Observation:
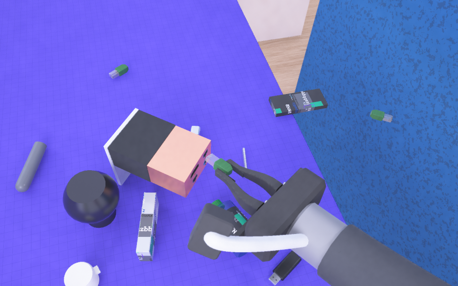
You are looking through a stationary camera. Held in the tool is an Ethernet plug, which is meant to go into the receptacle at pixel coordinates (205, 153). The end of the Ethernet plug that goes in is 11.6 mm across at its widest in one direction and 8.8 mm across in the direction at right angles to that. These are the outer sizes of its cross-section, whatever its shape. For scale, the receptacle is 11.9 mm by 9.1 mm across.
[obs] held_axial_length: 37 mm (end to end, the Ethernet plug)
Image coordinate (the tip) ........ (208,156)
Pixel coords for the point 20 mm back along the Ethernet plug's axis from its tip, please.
(220,165)
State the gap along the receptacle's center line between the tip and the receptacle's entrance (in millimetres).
13.1
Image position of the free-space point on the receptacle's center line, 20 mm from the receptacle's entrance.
(218,159)
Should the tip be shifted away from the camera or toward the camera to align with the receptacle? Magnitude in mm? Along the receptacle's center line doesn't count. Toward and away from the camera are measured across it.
Hard to tell from this view: probably between 23.0 mm away and 45.0 mm away. A closer look or another angle would help.
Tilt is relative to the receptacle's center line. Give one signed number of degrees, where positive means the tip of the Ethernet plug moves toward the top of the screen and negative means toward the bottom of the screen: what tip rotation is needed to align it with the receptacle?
-12
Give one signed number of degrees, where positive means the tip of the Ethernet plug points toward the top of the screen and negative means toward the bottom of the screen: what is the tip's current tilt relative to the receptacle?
12
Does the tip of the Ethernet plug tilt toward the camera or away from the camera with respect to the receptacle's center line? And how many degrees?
Unclear from this view: somewhere between 10 deg toward and 19 deg away. A closer look or another angle would help.
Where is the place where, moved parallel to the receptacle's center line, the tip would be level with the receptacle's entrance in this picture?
(199,153)
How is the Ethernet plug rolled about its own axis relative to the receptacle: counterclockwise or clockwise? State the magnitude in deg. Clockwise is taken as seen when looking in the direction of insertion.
Unclear from this view: probably between 56 deg clockwise and 5 deg clockwise. A closer look or another angle would help.
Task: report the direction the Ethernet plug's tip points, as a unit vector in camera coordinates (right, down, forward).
[-0.75, -0.52, 0.42]
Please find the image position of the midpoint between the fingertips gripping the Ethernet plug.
(221,166)
